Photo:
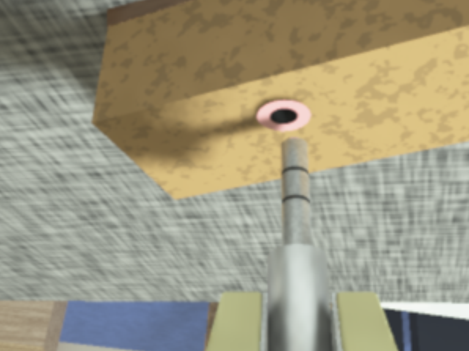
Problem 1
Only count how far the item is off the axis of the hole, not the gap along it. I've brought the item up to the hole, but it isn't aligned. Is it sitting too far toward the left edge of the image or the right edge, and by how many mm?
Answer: The right edge, 2.2 mm
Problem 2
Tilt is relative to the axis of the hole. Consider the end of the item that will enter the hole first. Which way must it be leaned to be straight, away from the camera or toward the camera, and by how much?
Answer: Toward the camera, 3.4°
